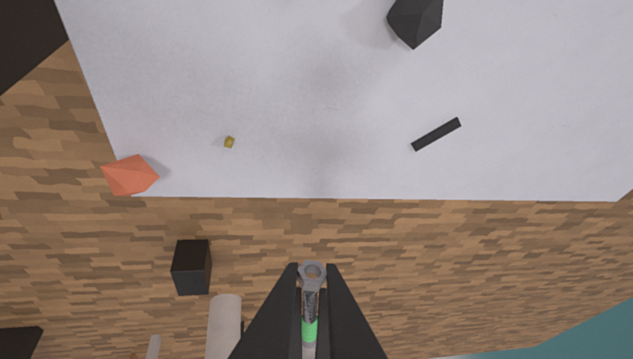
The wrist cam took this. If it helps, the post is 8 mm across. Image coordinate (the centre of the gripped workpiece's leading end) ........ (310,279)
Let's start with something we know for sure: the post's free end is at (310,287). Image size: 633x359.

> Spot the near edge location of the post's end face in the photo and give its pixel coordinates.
(310,294)
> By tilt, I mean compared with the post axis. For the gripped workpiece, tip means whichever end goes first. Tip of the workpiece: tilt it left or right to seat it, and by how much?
Right by 8.3°
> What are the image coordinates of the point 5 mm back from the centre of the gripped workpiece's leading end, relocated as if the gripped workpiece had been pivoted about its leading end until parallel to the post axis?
(310,273)
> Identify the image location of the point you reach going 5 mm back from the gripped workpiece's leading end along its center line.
(312,273)
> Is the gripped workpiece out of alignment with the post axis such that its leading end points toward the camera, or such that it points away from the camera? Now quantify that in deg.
toward, 0.1°
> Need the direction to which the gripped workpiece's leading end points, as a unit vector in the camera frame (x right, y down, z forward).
[-0.17, 0.79, 0.59]
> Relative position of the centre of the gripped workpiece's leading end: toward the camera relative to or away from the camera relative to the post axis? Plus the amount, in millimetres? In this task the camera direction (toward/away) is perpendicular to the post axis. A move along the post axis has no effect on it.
toward, 1.5 mm
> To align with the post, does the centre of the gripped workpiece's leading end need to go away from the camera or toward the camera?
away
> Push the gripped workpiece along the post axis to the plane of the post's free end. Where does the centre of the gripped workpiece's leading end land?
(310,290)
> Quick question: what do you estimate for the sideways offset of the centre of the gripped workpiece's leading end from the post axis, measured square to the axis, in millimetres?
1.5 mm
